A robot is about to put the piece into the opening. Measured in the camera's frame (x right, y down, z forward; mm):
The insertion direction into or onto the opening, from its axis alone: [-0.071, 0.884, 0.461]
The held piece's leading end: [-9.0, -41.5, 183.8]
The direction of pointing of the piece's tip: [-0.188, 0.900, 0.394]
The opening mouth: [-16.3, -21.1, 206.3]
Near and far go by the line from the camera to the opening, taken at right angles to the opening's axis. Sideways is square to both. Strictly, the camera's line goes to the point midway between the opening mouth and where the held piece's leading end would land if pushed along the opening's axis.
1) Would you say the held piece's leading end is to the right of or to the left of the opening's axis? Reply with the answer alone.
Right
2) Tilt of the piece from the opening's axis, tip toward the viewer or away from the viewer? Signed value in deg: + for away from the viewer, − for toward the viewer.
-4
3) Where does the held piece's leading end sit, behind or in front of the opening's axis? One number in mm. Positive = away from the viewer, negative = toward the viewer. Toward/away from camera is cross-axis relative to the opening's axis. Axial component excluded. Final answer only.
-10.7
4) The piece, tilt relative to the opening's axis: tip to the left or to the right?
Left
